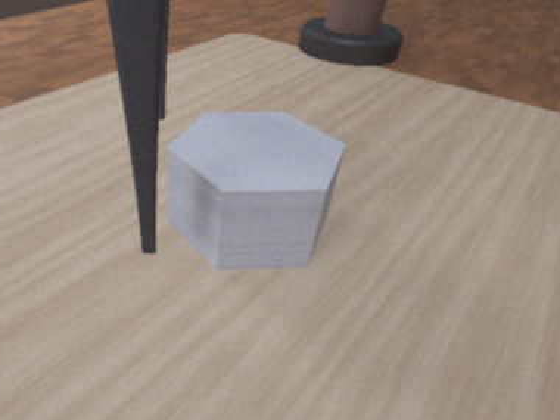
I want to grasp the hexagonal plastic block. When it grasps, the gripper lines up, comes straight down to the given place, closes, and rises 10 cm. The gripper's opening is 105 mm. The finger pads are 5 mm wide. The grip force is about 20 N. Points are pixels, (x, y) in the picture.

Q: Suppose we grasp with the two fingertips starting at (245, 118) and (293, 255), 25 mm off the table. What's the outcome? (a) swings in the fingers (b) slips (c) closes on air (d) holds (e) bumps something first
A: d
